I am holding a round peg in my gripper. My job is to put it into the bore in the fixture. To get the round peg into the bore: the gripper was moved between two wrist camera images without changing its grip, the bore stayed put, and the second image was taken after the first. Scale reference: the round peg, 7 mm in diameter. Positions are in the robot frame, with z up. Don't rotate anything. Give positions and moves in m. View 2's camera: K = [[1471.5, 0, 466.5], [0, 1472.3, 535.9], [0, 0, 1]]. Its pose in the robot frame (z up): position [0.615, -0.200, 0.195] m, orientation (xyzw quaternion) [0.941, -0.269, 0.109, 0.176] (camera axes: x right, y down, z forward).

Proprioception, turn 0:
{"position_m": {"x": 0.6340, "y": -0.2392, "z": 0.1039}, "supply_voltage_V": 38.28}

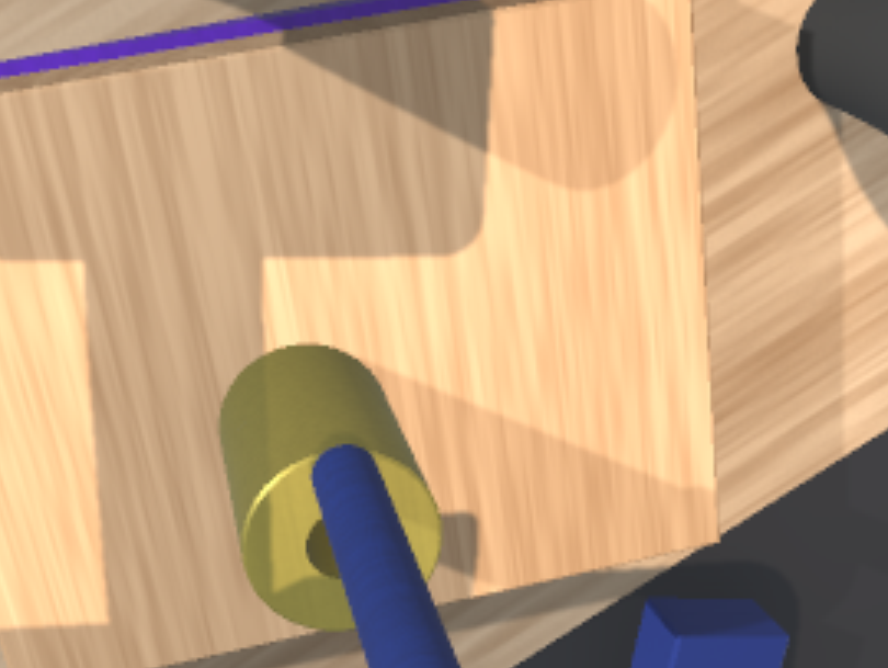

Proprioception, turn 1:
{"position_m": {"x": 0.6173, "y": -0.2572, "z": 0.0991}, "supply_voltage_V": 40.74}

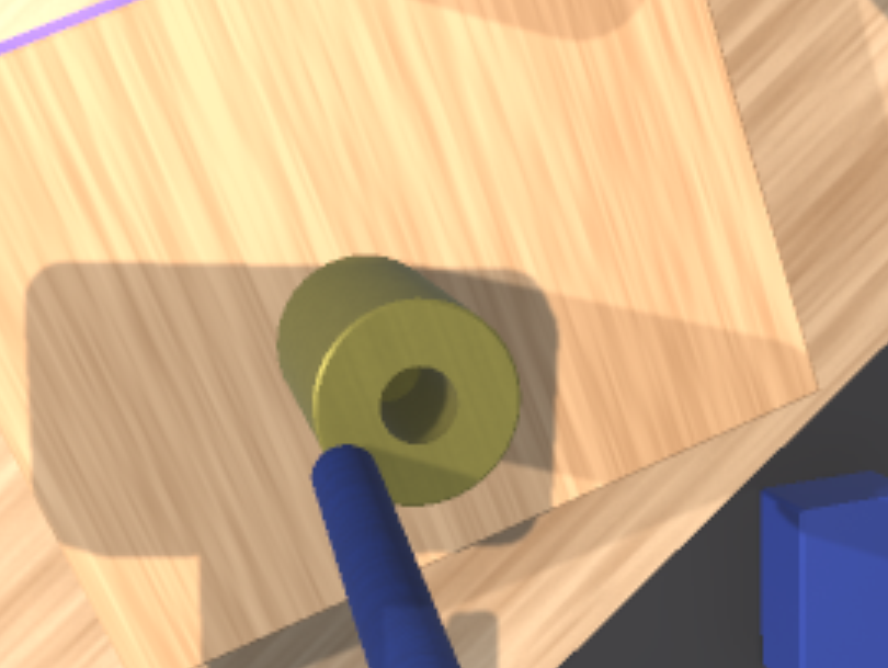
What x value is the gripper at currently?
0.6173
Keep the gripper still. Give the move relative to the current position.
{"x": 0.0000, "y": 0.0000, "z": 0.0000}
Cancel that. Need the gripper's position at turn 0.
{"x": 0.6340, "y": -0.2392, "z": 0.1039}
